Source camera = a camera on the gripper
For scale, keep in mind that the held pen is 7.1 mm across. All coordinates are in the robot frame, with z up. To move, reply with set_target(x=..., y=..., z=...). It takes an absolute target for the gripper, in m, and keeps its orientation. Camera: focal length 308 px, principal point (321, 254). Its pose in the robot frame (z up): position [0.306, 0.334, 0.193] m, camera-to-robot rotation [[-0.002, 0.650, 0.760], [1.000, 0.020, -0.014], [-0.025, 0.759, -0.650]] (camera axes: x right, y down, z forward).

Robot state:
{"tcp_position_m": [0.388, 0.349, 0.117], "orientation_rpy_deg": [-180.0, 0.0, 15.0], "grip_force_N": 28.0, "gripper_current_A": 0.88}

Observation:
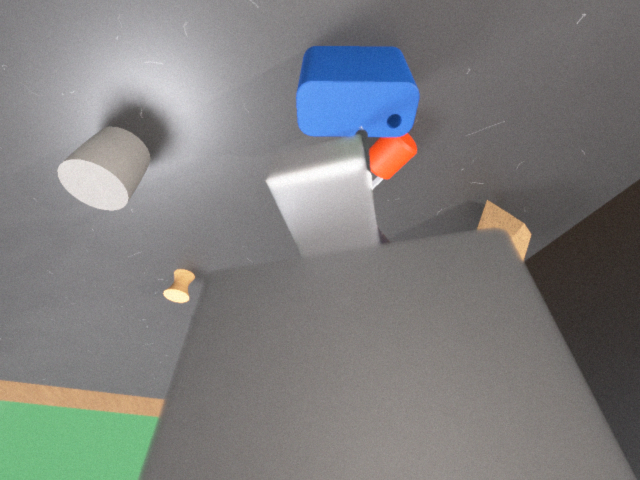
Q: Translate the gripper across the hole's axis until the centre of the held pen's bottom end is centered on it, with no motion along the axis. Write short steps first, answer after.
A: Now at [0.388, 0.349, 0.117]
Move by [-0.003, 0.018, 0.000]
x: 0.388 - 0.003 = 0.385
y: 0.349 + 0.018 = 0.367
z: 0.117 + 0.000 = 0.117
Final answer: set_target(x=0.385, y=0.367, z=0.117)

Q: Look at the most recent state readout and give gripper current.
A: 0.88 A
